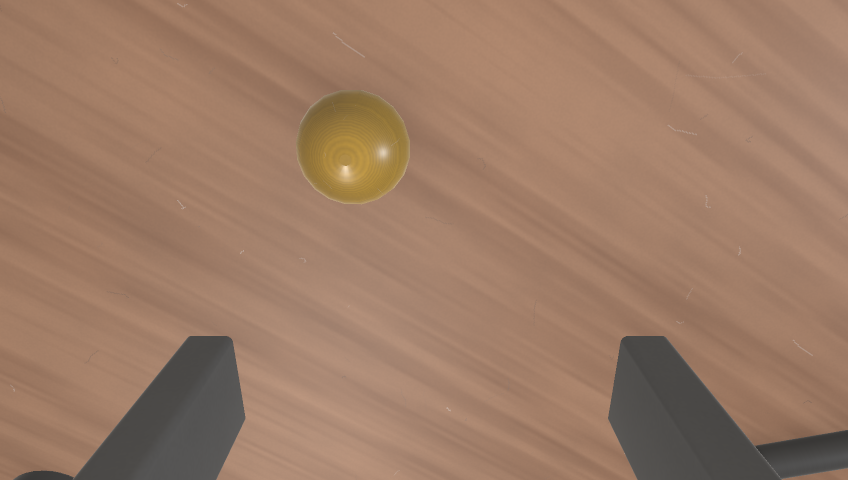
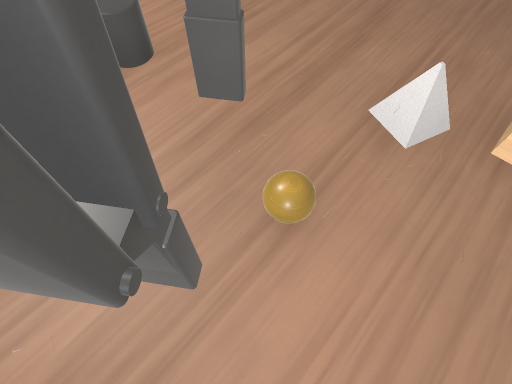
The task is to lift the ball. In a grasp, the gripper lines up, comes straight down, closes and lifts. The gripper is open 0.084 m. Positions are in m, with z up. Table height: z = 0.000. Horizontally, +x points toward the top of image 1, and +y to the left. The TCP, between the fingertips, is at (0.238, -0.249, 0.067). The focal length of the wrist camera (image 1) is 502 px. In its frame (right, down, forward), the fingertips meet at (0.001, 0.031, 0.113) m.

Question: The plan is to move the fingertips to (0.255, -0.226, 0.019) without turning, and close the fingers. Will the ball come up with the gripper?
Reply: No
